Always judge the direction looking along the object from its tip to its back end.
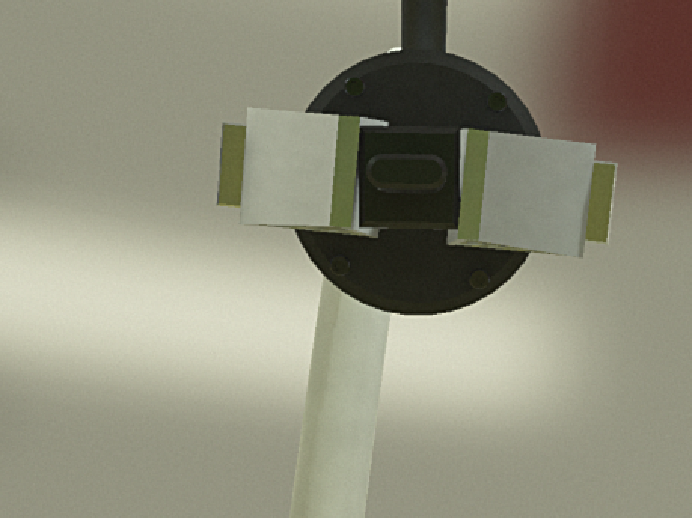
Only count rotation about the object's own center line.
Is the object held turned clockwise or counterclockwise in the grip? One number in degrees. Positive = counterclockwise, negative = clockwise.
5
